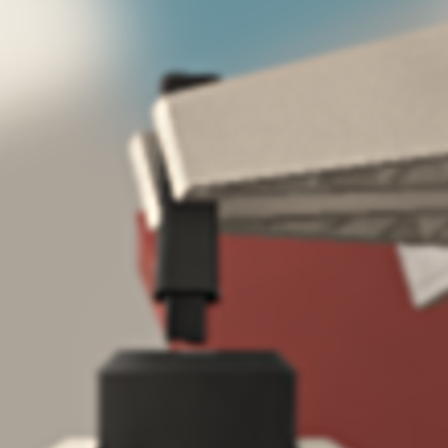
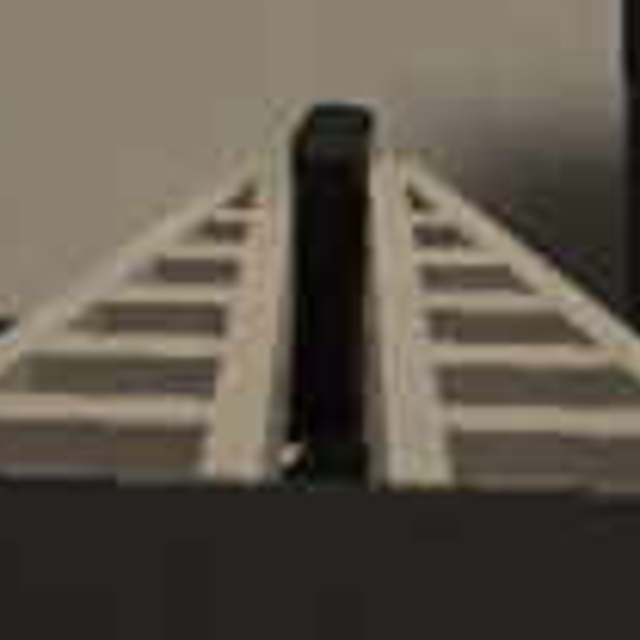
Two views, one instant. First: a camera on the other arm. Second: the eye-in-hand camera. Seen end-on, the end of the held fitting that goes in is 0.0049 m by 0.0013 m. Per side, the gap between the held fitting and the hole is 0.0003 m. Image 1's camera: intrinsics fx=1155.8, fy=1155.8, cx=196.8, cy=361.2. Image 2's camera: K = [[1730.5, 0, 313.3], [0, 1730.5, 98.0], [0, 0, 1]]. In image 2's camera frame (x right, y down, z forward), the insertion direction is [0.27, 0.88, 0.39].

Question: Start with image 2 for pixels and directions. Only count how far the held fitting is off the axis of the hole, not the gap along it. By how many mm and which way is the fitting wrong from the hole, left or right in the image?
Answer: 0.9 mm left
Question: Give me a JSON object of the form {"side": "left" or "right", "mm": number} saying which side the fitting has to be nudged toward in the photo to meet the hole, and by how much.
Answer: {"side": "right", "mm": 0.9}
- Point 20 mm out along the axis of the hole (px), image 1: [212, 178]
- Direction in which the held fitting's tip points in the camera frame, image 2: [-0.01, 0.86, 0.52]
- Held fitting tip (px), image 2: [325, 456]
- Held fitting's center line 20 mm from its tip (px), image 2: [329, 270]
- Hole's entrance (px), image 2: [346, 487]
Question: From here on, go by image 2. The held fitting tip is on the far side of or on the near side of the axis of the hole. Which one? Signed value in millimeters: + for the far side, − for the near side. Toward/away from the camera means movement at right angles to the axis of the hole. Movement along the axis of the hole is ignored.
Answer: 4.2
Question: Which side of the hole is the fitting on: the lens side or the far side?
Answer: the far side
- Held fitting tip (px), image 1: [185, 342]
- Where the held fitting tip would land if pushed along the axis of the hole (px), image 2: [327, 463]
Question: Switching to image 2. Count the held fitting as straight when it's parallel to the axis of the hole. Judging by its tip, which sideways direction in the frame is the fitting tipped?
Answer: Left
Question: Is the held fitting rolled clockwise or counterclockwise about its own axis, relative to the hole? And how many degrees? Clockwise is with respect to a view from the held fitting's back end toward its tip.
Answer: 3 degrees counterclockwise
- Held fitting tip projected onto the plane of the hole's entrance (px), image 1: [185, 350]
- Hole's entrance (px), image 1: [212, 349]
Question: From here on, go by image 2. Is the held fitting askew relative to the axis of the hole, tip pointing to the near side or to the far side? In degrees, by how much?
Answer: 11 degrees to the far side
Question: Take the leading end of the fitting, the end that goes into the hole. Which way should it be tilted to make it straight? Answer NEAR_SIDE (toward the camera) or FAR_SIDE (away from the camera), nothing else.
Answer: NEAR_SIDE
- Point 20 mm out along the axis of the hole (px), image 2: [280, 288]
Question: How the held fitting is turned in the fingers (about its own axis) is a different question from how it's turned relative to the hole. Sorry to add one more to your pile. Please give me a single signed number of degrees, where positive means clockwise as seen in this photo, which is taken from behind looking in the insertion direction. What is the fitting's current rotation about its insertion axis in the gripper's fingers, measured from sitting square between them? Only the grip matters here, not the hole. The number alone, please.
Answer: 17
